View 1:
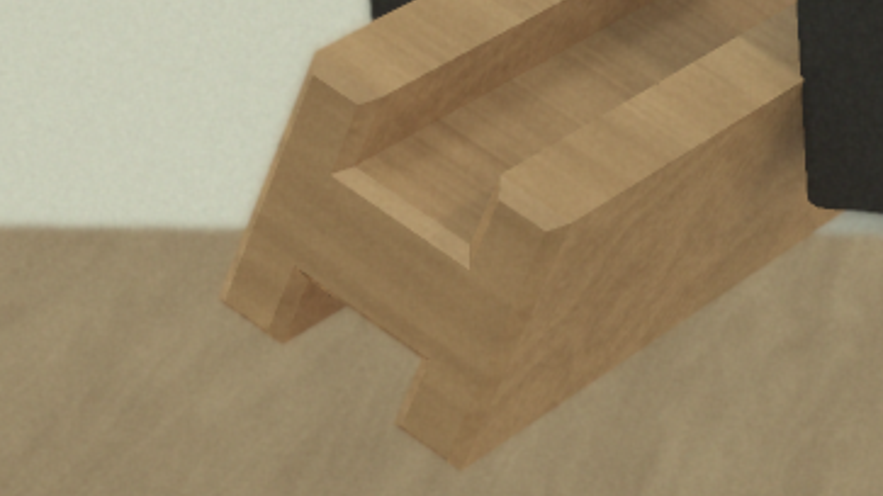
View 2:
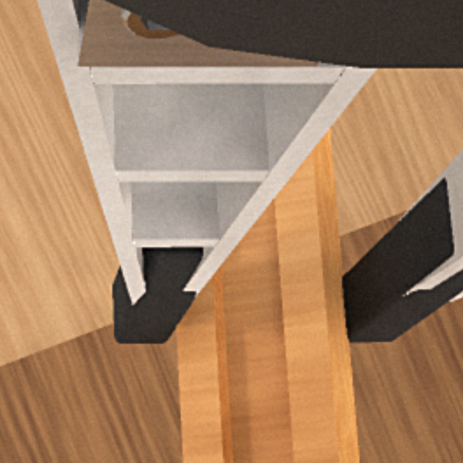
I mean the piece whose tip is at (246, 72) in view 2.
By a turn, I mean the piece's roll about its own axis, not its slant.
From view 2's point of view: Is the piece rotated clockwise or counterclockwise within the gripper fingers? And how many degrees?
28° counterclockwise

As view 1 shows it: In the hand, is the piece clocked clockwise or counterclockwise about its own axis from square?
clockwise

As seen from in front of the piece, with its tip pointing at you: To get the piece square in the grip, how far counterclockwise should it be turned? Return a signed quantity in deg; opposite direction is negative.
28
